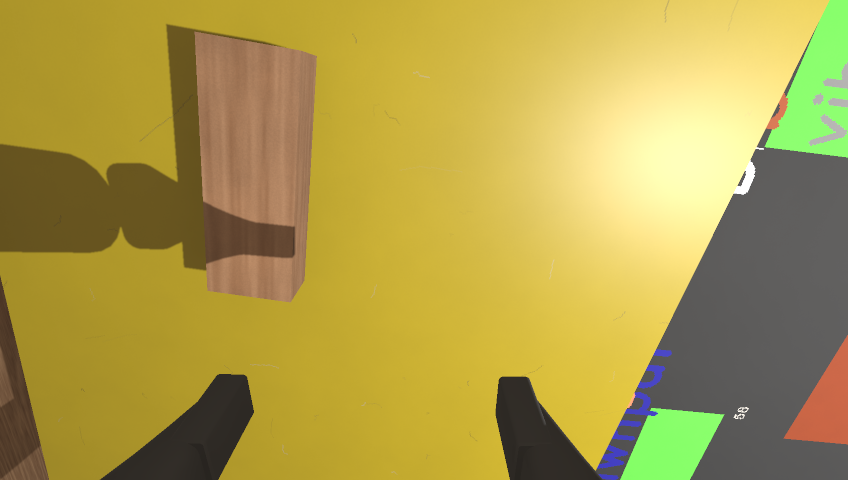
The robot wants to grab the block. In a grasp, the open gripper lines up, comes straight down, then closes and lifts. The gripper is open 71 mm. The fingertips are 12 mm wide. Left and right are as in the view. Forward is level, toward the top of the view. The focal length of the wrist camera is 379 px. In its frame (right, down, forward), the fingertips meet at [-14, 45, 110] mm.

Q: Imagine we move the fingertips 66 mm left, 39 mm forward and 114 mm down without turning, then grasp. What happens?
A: It's held firmly, and lifts cleanly.

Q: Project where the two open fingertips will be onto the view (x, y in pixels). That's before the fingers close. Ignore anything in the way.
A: [206, 177] and [340, 178]

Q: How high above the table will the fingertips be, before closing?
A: 7 mm

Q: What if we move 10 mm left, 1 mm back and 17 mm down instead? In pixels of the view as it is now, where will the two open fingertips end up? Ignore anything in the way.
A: [245, 358] and [458, 360]

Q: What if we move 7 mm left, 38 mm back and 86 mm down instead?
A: [318, 331] and [450, 332]

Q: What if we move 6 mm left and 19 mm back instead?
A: [242, 441] and [473, 443]

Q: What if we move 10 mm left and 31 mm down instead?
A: [261, 331] and [455, 332]

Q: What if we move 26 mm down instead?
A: [283, 338] and [483, 340]

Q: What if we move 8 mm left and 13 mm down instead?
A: [244, 363] and [464, 364]

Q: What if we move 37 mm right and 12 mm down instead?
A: [382, 367] and [605, 368]

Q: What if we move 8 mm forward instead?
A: [246, 370] and [498, 372]
